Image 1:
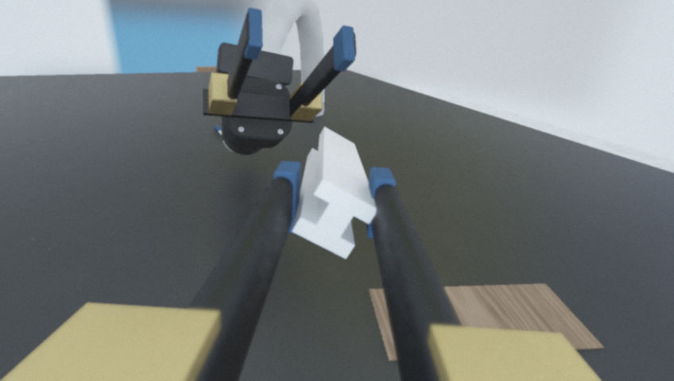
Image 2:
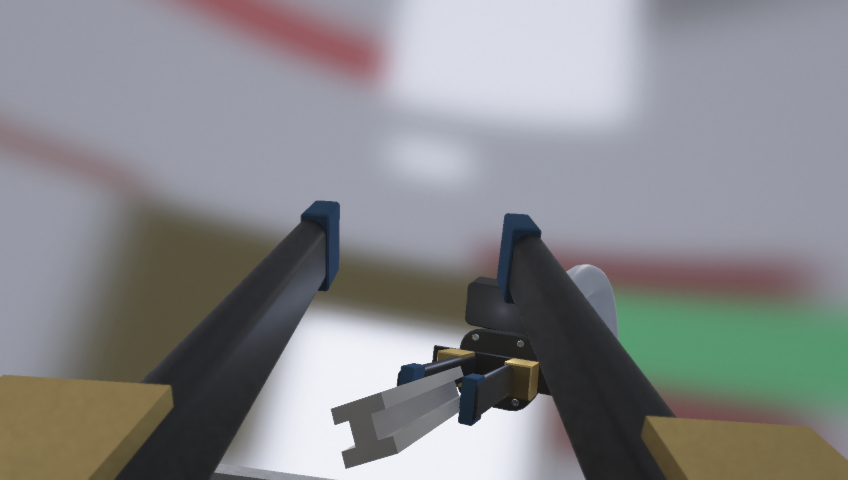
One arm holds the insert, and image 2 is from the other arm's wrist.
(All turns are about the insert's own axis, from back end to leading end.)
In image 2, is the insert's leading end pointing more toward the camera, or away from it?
toward
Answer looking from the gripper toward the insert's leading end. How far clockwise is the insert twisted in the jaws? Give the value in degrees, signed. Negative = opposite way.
26
